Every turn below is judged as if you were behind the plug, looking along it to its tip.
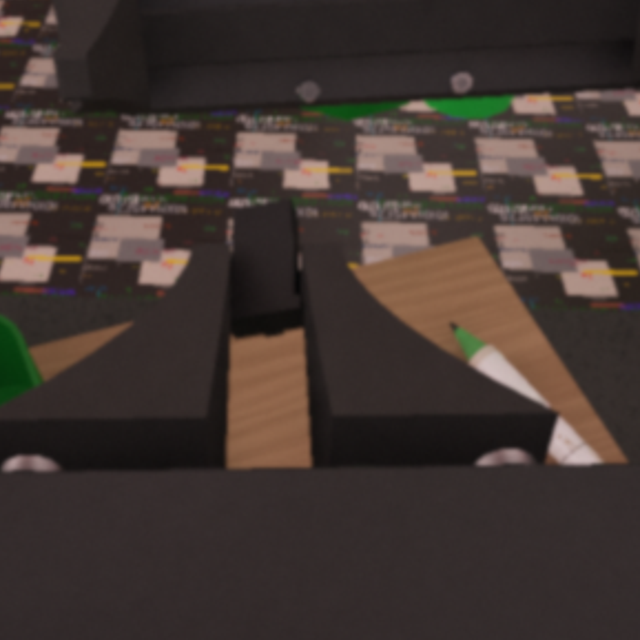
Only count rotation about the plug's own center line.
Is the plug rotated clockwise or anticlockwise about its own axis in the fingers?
anticlockwise

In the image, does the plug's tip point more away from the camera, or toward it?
away
